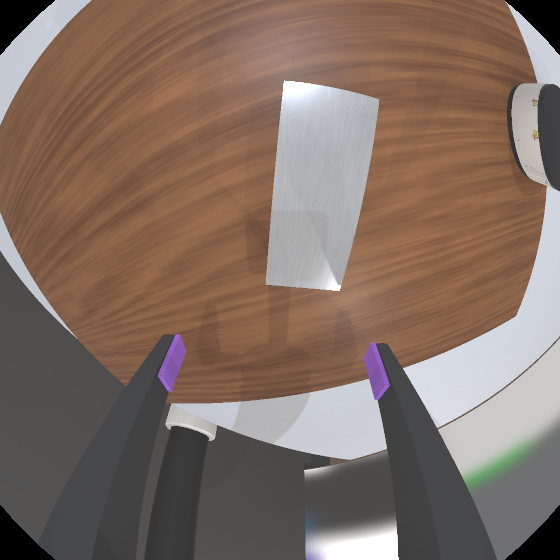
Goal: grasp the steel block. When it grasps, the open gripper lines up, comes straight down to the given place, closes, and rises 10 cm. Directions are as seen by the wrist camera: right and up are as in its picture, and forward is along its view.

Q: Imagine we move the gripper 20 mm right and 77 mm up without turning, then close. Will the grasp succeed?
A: Yes

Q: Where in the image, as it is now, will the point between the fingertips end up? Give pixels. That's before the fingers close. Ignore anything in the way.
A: [318, 184]

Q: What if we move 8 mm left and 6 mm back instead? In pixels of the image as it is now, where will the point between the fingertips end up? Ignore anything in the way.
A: [256, 354]

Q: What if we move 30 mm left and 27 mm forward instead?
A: [224, 335]

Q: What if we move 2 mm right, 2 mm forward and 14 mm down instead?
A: [280, 376]

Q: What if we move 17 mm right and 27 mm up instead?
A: [313, 292]
